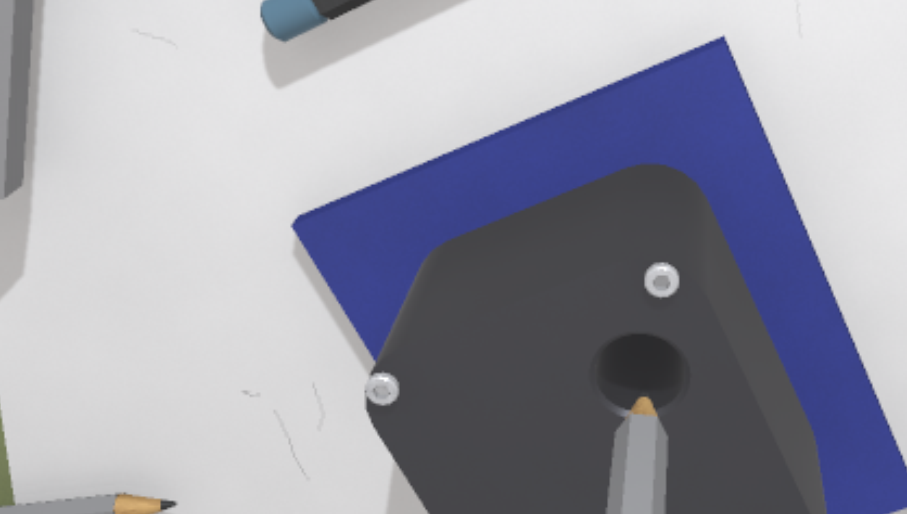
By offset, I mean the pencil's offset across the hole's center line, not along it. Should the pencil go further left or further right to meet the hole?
left

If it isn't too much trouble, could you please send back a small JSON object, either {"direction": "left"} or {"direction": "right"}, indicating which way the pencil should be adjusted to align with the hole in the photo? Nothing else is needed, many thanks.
{"direction": "left"}

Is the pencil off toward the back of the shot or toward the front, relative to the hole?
Toward the front

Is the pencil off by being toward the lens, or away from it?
Toward the lens, 0.7 mm.
